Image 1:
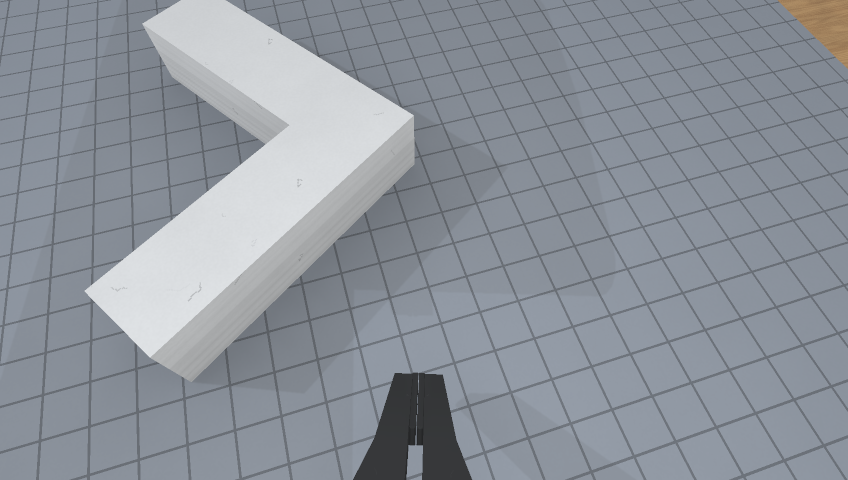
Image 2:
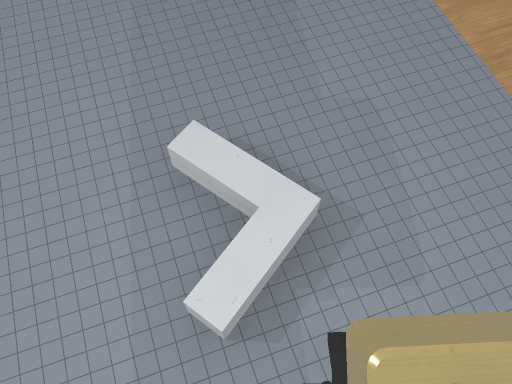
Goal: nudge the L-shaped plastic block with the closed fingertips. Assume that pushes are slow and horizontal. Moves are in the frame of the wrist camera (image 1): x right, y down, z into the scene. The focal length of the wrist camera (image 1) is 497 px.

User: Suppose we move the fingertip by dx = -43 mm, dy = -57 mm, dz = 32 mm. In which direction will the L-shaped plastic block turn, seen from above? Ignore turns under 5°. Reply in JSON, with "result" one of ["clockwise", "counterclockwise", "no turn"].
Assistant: {"result": "no turn"}

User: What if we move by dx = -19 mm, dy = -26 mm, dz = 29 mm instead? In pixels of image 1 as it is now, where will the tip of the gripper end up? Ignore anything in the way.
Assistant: (359, 272)

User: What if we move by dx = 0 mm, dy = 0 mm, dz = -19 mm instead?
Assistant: (417, 405)
